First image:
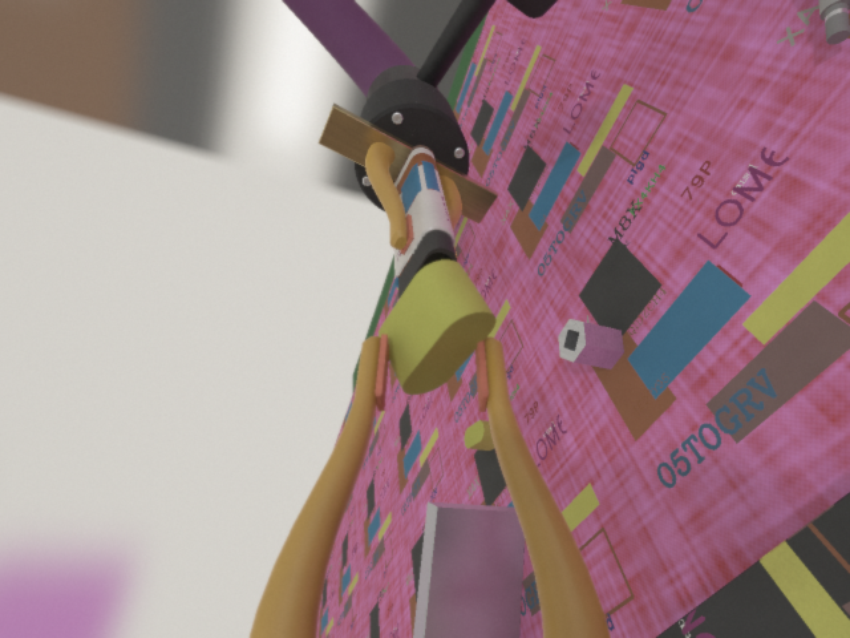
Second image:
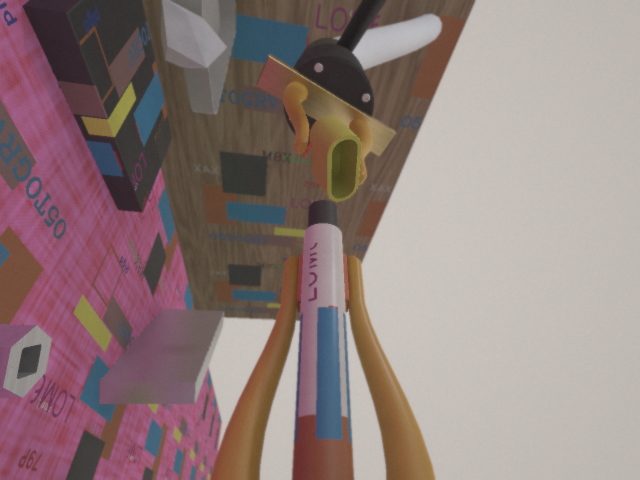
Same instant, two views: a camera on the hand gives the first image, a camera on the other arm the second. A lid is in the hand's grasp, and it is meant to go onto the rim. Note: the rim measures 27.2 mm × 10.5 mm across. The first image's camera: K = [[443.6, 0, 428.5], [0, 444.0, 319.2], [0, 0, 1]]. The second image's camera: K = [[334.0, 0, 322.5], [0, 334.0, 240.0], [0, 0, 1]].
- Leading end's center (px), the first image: (419, 304)
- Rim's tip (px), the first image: (427, 282)
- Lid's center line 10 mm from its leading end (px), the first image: (434, 332)
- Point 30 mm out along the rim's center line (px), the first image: (435, 345)
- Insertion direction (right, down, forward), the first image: [-0.08, -0.63, 0.77]
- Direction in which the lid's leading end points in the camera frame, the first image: [-0.41, -0.74, 0.54]
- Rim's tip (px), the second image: (323, 227)
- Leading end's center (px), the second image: (344, 171)
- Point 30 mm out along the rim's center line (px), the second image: (323, 178)
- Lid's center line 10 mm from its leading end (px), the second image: (333, 158)
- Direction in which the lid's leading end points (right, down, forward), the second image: [0.40, 0.65, -0.64]
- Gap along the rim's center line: 25 mm
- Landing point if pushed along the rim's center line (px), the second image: (347, 213)
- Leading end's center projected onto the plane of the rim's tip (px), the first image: (414, 255)

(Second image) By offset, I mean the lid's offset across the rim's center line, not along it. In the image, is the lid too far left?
No

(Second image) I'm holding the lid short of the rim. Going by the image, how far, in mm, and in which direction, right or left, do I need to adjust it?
9 mm, left

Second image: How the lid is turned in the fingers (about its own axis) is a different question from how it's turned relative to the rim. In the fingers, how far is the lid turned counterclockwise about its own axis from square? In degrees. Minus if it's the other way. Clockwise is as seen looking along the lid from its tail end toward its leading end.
-33.4

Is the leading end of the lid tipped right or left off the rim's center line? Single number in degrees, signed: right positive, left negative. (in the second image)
+24.0

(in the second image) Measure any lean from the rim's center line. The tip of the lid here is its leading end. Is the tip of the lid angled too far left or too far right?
Too far right

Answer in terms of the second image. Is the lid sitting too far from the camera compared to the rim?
No

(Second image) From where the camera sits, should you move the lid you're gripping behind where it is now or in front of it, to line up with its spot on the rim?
Behind

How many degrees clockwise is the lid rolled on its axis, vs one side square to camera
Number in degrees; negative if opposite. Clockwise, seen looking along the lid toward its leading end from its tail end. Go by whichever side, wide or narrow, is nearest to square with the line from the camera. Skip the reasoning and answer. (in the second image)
-34.4

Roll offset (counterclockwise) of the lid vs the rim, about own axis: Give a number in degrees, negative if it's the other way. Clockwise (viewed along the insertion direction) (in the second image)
-0.2
